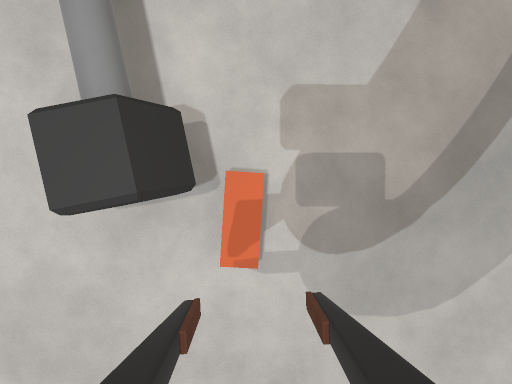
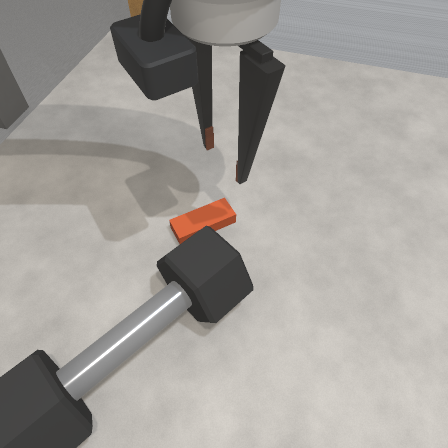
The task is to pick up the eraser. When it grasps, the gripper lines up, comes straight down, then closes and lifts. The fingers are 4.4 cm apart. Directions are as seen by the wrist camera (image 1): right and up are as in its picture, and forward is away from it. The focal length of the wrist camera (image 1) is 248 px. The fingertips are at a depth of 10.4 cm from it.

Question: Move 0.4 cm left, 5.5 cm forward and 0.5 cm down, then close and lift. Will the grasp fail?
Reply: Yes.
